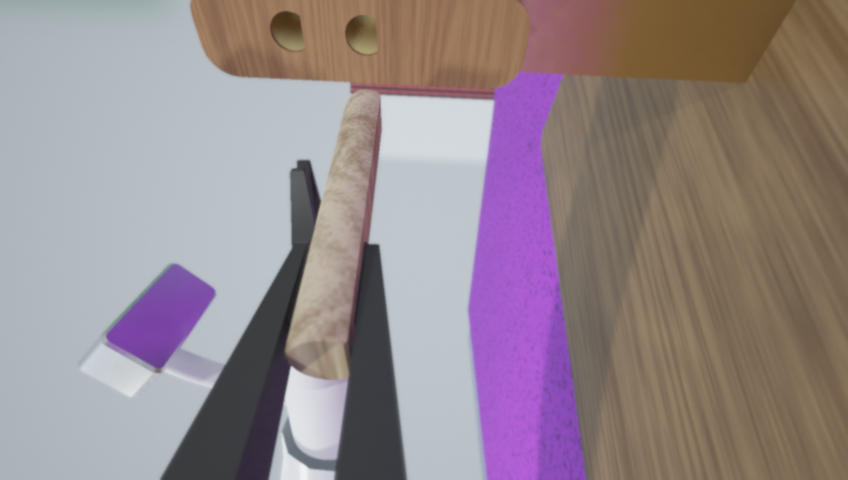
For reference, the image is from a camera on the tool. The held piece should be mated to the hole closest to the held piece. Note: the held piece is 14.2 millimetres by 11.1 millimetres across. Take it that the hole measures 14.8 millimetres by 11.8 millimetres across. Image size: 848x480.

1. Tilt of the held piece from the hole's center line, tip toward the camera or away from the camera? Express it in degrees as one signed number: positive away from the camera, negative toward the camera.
2.2

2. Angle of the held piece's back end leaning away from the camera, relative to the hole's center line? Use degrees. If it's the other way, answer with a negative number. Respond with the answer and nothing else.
-2.2

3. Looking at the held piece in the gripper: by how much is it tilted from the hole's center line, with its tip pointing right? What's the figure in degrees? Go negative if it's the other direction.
-0.8

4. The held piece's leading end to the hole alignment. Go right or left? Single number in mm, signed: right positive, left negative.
-6

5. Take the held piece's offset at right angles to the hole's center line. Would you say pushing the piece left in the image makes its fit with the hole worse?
No

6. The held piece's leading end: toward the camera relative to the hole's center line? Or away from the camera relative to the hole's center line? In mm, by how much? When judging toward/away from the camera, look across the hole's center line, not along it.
2 mm away

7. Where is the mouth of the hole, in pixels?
[365, 36]

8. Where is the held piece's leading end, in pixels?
[368, 110]

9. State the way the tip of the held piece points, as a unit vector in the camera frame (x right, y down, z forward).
[0.00, -0.72, 0.70]

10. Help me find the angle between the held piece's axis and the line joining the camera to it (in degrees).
29.3

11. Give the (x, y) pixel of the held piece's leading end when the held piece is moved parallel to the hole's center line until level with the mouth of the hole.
[381, 46]
